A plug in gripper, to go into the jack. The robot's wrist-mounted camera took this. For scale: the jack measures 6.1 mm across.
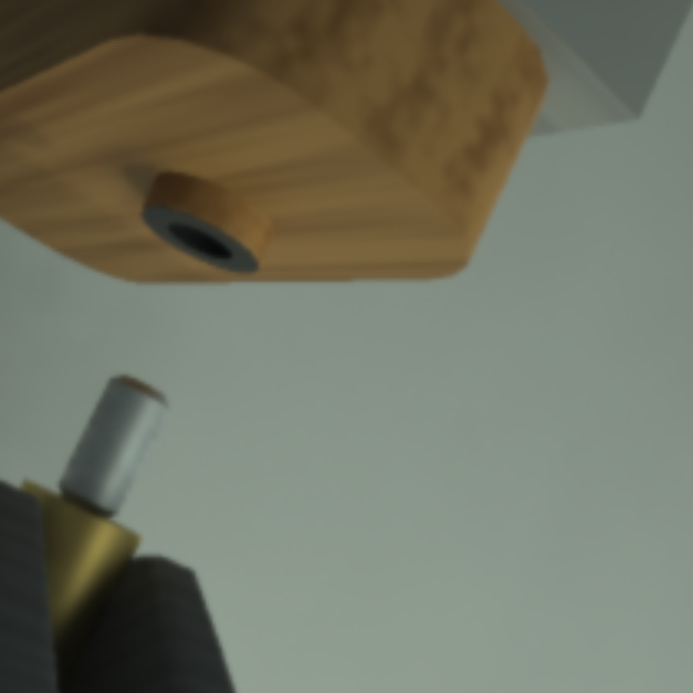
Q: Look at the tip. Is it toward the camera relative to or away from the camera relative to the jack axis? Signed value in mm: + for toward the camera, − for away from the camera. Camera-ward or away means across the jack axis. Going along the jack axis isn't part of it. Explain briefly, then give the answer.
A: Tip at [144, 385], jack at [200, 241]
Gap along the axis ≈ 13.9 mm
Pushed straight in, it lands at [217, 228]
Its miss has a component of 19.2 px toward the camera
Scale that way ≈ 3.52 px/mm
Offset = 19.2 / 3.52 = 5.5 mm
Final answer: 5.5
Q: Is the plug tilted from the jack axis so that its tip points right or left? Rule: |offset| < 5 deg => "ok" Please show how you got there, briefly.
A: Tip at [144, 385]
10 mm back along its center line: [89, 497]
If it were straight, that would be at [92, 498]
The difference has a component of 3.1 px left
At about 12.41 px/mm, that's 3.1 / 12.41 = 0.2 mm
Its rear end leans asin(0.2 / 10) = 1° that way, so its tip points right
Final answer: ok
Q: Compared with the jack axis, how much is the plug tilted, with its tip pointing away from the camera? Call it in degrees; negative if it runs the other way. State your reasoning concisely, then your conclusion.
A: If it were straight, the plug would be seen about 82° from end-on
It's seen about 85° from end-on
Its rear end leans 85 - 82 = 3° away from the camera, so its tip points toward the camera
Final answer: -3
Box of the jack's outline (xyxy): [168, 222, 232, 258]
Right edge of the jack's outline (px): [232, 256]
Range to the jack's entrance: 9.6 cm
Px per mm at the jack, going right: 11.8
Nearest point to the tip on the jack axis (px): [131, 389]
